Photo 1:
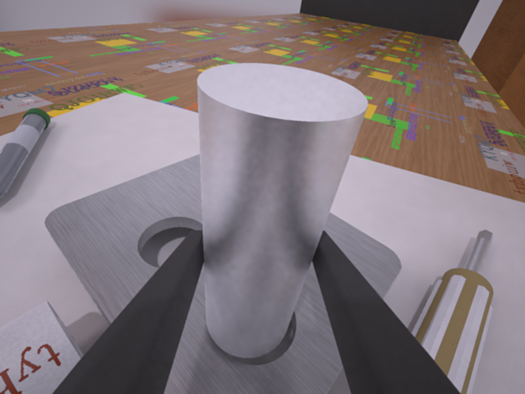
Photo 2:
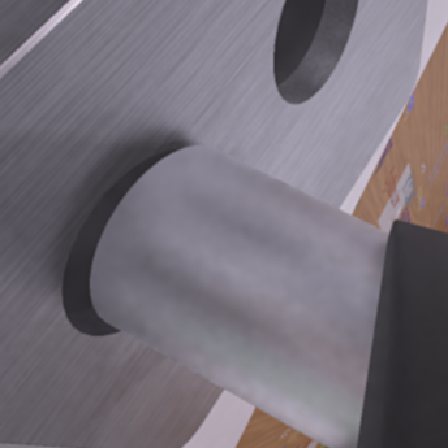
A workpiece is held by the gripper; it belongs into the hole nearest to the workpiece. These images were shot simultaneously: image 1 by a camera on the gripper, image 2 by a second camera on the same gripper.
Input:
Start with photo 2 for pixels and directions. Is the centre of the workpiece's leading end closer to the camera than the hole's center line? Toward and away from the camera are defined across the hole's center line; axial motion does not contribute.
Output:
yes
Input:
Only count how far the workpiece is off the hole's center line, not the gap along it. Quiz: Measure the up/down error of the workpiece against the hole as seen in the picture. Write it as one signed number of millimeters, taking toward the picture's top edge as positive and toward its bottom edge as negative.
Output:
+2.1 mm
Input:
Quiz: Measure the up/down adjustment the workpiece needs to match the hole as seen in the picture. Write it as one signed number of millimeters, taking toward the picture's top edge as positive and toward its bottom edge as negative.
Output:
-2.1 mm
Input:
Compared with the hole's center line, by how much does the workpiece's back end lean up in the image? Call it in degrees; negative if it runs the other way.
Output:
0
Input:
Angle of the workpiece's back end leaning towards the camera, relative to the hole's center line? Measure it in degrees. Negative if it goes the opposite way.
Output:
0
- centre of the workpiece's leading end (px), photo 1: x=247, y=312
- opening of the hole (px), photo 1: x=254, y=317
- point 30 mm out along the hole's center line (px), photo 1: x=265, y=260
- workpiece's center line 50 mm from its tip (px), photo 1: x=266, y=192
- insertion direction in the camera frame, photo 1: [-0.11, 0.78, 0.62]
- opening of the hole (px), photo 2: x=150, y=244
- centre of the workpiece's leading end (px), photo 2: x=171, y=237
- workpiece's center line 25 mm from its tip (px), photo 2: x=333, y=322
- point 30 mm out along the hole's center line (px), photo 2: x=343, y=346
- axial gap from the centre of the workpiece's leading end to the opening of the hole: 2.7 mm
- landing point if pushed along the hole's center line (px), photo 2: x=155, y=228
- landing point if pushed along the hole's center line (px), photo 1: x=247, y=317
